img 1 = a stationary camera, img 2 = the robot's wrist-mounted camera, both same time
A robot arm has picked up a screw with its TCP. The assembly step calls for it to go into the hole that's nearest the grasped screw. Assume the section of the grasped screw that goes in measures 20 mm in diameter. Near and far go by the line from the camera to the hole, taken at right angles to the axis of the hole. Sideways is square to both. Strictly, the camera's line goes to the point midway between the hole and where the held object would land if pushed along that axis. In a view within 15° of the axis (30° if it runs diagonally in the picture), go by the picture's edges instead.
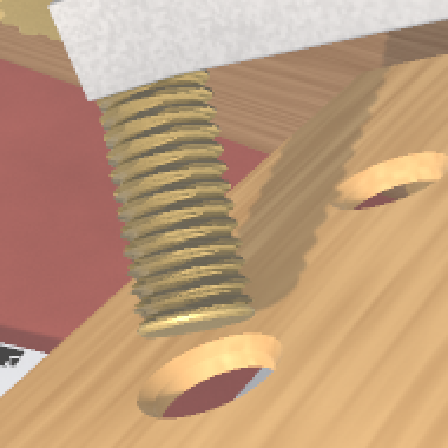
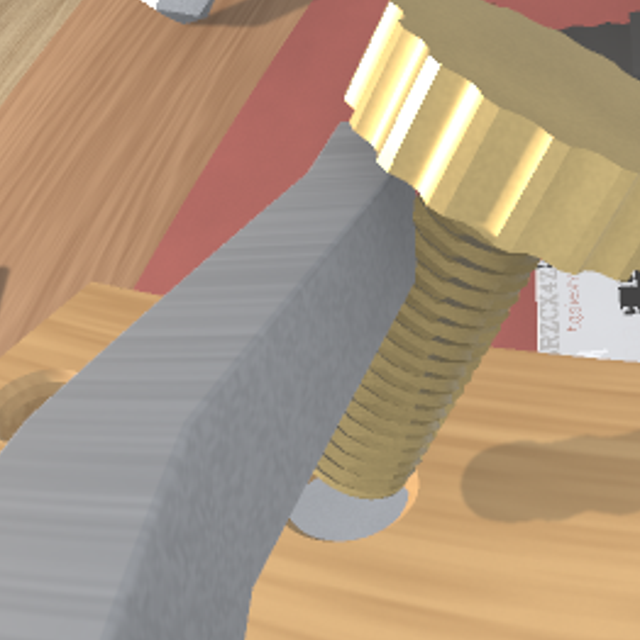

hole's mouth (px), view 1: [209, 374]
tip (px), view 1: [197, 326]
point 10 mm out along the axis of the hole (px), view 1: [186, 321]
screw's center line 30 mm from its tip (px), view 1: [164, 149]
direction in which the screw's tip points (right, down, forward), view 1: [0.17, 0.97, -0.19]
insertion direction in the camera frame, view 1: [0.38, 0.88, 0.28]
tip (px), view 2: [352, 456]
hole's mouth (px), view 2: [344, 487]
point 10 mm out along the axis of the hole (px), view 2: [333, 444]
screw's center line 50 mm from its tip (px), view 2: [484, 215]
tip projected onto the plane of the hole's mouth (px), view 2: [360, 487]
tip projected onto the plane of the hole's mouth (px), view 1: [213, 365]

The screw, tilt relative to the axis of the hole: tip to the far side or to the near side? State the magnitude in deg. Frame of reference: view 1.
near side, 27°

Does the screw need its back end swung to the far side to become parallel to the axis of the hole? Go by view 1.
no

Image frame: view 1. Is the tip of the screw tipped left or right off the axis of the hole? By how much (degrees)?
left, 13°

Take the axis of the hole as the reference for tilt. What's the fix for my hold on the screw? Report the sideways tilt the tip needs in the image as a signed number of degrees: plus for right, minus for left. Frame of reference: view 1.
13°

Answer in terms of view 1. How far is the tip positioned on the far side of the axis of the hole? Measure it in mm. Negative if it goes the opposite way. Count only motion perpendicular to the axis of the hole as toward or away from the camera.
2

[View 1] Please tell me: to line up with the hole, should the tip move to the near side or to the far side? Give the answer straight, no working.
near side

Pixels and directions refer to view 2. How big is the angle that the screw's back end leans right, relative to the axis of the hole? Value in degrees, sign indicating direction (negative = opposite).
29

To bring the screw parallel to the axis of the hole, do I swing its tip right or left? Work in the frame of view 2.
right
